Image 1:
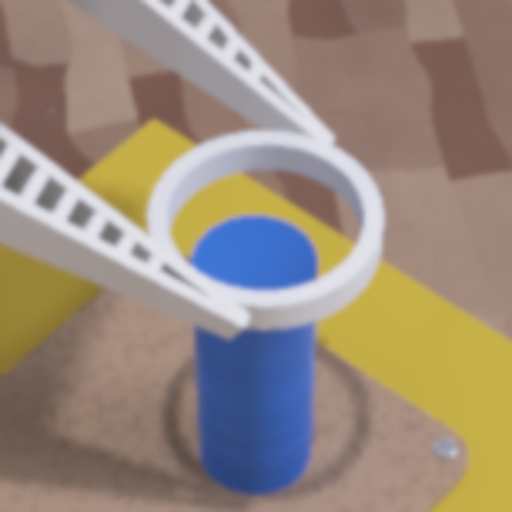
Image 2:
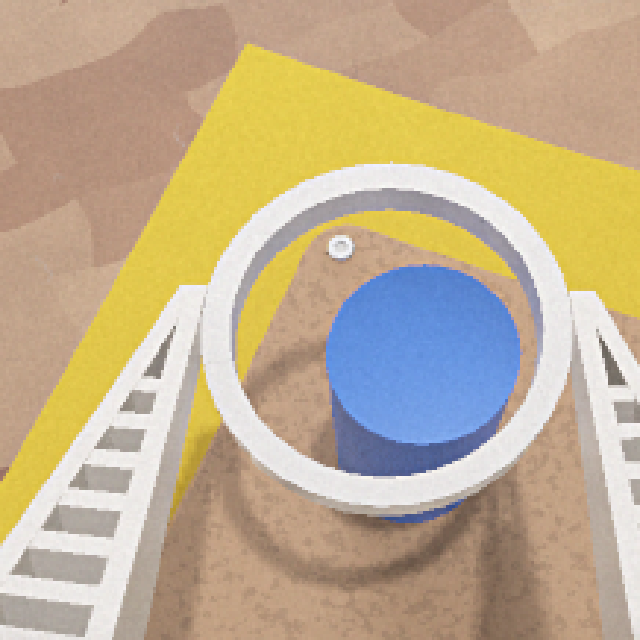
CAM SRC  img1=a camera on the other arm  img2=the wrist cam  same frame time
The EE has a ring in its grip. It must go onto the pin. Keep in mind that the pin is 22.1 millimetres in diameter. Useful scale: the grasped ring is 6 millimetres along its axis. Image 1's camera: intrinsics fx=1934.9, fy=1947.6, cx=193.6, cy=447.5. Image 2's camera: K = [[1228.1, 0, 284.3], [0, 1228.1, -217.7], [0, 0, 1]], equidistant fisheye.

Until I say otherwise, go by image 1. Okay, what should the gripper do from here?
It's lined up and straight, so push it straight on.
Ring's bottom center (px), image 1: (265, 240)
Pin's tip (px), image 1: (254, 262)
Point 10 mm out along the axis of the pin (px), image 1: (254, 222)
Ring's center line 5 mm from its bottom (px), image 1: (265, 220)
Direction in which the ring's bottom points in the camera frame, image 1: [0.03, 0.59, 0.81]
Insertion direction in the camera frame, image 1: [0.03, 0.59, 0.81]
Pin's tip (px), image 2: (423, 352)
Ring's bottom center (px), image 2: (386, 344)
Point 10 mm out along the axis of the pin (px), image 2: (426, 325)
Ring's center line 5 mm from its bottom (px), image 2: (386, 330)
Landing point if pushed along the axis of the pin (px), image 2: (386, 348)
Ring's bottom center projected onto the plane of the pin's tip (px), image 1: (265, 245)
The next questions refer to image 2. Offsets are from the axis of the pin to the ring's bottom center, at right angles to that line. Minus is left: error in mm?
-4.2 mm
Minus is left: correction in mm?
4.2 mm
